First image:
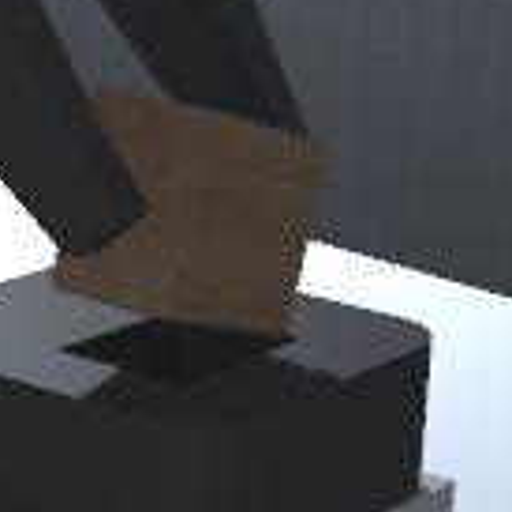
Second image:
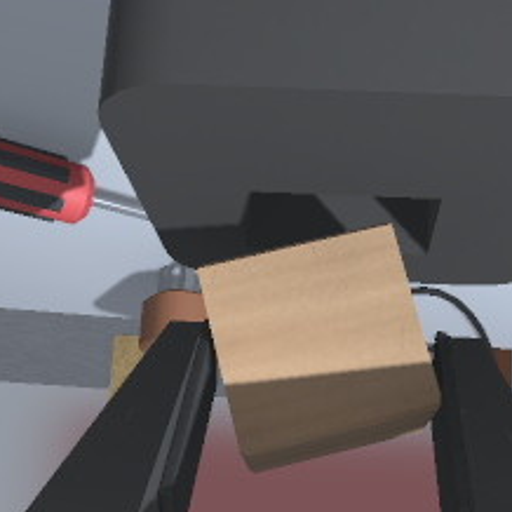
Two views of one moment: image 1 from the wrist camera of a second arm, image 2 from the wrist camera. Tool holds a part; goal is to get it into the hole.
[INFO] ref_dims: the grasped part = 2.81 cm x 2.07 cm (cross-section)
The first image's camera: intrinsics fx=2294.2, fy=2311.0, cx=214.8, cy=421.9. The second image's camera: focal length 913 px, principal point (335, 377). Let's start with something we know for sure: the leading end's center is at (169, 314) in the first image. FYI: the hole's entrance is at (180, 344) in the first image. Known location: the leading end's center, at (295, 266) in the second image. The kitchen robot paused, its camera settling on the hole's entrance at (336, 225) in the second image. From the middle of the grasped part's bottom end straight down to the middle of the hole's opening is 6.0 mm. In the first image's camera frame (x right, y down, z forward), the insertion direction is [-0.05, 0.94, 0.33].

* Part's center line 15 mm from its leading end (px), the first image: (193, 206)
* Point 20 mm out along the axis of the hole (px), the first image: (187, 204)
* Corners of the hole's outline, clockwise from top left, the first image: (54, 349), (180, 307), (302, 338), (180, 385)
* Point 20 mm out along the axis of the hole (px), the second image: (330, 354)
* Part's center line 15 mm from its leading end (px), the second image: (319, 360)
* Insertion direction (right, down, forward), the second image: [0.04, -0.97, 0.22]
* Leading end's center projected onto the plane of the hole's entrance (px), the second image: (297, 229)
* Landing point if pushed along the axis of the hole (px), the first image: (167, 356)
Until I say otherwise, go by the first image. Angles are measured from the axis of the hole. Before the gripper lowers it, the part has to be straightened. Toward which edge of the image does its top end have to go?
Left
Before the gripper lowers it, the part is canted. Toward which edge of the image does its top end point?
Right
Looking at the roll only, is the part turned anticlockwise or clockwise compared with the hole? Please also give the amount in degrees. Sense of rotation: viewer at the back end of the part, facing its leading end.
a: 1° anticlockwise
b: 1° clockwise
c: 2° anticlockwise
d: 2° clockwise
d
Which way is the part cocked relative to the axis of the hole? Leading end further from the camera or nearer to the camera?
Nearer
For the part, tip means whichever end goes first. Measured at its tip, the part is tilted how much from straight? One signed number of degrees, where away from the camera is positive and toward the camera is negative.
-13°
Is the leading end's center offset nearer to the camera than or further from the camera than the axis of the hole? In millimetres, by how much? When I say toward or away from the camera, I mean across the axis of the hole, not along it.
6.1 mm nearer
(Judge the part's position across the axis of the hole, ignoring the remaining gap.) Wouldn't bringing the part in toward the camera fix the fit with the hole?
No
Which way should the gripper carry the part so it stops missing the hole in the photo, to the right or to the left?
It should carry it to the right.
